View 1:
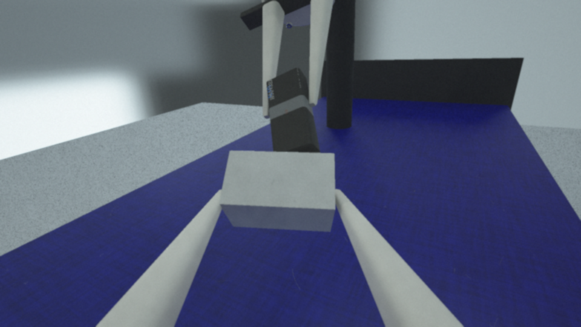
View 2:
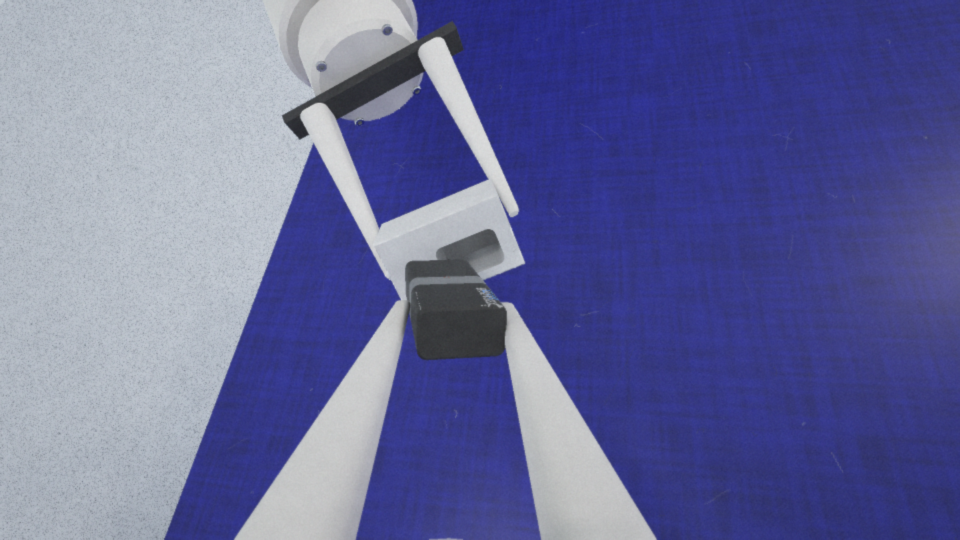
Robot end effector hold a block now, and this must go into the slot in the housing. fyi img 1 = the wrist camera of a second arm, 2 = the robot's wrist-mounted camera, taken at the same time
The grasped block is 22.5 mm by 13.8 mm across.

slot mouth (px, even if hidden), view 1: (270,169)
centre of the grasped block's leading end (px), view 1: (297,156)
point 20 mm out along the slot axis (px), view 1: (274,137)
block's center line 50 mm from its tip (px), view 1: (286,83)
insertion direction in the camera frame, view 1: [-0.08, 0.85, -0.52]
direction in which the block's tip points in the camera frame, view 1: [0.10, 0.88, -0.47]
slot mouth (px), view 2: (470,256)
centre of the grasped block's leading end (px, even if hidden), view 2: (437,278)
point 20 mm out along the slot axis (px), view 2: (473,277)
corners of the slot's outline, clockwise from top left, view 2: (433,250), (492,226), (507,261), (448,284)
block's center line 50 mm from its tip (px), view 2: (461,330)
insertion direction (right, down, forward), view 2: [-0.04, -0.36, 0.93]
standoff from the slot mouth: 0.9 cm
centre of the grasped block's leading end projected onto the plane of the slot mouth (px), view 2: (437,269)
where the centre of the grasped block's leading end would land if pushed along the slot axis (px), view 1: (296,170)

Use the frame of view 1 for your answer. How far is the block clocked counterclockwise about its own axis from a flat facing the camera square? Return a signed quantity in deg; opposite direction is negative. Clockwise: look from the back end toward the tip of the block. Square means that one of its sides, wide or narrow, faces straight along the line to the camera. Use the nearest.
-22

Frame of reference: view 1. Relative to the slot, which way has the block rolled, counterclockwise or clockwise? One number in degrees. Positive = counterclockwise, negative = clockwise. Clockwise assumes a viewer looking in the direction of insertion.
-24

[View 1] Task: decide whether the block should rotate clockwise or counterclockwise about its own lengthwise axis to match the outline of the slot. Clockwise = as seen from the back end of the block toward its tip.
counterclockwise

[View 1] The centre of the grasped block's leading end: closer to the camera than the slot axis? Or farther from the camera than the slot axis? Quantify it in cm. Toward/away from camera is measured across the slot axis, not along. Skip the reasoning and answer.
closer, 0.1 cm

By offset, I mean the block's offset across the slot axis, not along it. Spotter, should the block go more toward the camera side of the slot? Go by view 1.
No

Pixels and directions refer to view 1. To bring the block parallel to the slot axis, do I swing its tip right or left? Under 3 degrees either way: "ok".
left

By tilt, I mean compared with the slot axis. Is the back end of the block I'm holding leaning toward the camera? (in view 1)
Yes.

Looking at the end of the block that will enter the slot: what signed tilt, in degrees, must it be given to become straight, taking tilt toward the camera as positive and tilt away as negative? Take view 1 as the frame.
3°

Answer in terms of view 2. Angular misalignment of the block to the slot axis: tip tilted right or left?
left

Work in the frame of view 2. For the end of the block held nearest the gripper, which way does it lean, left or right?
right
